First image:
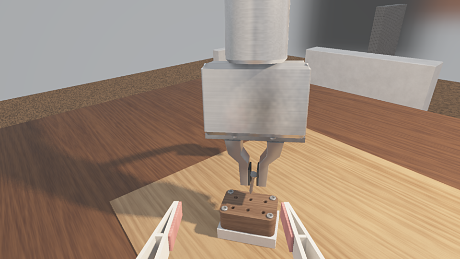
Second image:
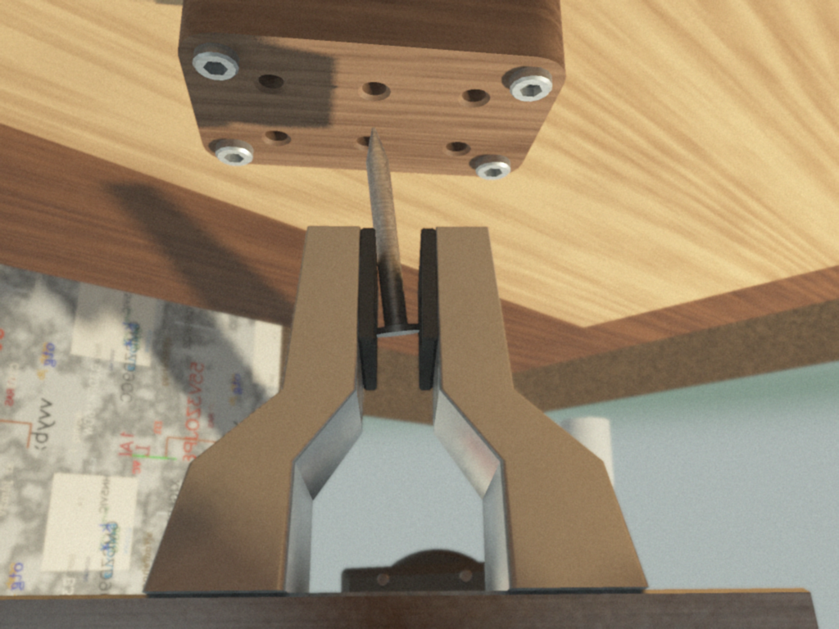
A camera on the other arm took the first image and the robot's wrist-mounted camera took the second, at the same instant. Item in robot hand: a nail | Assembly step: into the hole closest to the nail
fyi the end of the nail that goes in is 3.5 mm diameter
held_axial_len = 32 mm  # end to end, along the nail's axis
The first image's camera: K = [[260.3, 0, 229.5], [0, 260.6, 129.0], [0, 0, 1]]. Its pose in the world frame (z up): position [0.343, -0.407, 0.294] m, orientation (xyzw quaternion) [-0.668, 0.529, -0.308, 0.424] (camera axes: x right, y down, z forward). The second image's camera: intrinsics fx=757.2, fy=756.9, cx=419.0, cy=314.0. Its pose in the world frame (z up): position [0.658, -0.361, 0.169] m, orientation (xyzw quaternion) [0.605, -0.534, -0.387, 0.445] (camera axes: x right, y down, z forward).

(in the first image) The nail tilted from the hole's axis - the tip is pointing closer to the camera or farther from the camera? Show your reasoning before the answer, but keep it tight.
Tip at (250, 193)
30 mm back along its center line: (253, 175)
If it were straight, that would be at (250, 170)
The difference has a component of 3.8 px closer to the camera
At about 0.6 px/mm, that's 3.8 / 0.6 = 6.3 mm
Its back end leans asin(6.3 / 30) = 12° that way, so its tip points farther from the camera
Final answer: farther
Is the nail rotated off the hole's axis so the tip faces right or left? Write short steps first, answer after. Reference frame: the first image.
Tip at (250, 193)
30 mm back along its center line: (253, 175)
If it were straight, that would be at (250, 170)
The difference has a component of 2.9 px right
At about 1.0 px/mm, that's 2.9 / 1.0 = 2.9 mm
Its back end leans asin(2.9 / 30) = 6° that way, so its tip points left
Final answer: left
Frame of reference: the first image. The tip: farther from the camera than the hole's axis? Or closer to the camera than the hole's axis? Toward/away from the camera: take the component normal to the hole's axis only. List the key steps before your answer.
The first image: tip at (250, 193), hole at (250, 199)
The second image: tip at (373, 127), hole at (374, 91)
Let g be the gap along the axis, d the offset away from the first image's camera, and s the offset to the right in the first image
s ≈ 0.0 mm
In the first image it looks 5.6 mm out along the axis: 0.74 g + 0.67 d = 5.6
In the second image it looks 5.3 mm out along the axis: 0.83 g - 0.56 d - 0.07 s = 5.3
Solving: g = 6.9 mm, d = 0.7 mm
Final answer: farther
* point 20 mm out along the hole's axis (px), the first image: (250, 184)
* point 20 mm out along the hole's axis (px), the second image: (372, 208)
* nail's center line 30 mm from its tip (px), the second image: (395, 322)
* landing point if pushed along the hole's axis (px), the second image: (373, 89)
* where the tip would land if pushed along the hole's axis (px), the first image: (250, 198)
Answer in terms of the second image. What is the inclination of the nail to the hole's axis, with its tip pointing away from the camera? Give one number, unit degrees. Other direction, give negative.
-11
